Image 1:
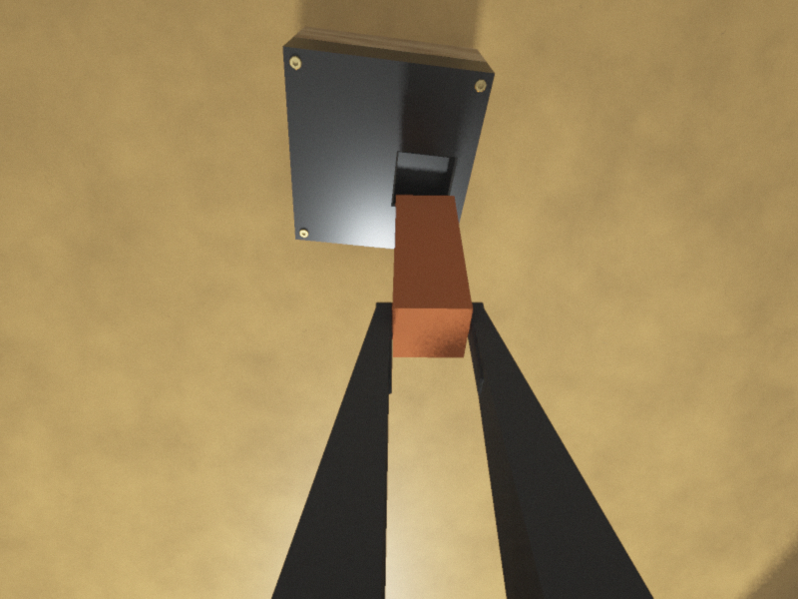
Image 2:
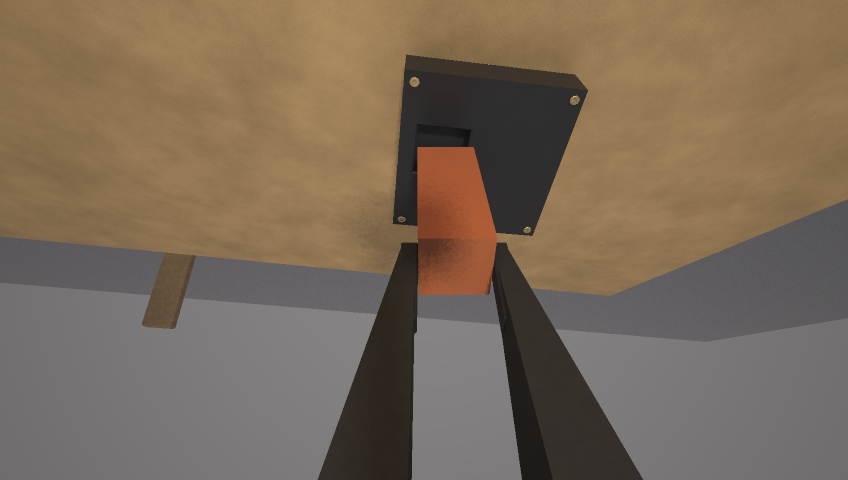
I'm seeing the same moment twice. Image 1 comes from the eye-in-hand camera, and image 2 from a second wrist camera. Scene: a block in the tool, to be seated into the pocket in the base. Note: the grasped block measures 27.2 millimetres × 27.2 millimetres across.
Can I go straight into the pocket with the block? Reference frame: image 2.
Not yet. Swing the block's back end 3 degrees away from the camera, pivoting on its tip. Roll it 6 degrees clockwise, as seen from its back end. Shift the block 1.1 mm left and 5.2 mm away from the camera. Then push it straight in.
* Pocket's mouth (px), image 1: [423, 182]
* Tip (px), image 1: [423, 220]
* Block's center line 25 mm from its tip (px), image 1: [425, 251]
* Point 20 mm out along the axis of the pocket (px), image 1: [424, 200]
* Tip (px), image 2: [444, 172]
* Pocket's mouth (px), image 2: [441, 152]
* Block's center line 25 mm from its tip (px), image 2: [447, 198]
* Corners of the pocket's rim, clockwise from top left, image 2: [418, 125], [471, 131], [462, 176], [413, 172]
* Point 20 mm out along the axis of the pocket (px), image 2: [442, 170]
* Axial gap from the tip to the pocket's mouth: 29.8 mm
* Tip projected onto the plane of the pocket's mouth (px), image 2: [442, 143]
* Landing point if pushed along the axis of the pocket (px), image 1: [421, 192]
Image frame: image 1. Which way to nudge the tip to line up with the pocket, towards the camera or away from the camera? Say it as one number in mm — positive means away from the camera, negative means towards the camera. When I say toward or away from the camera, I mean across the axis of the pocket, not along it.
-5.2
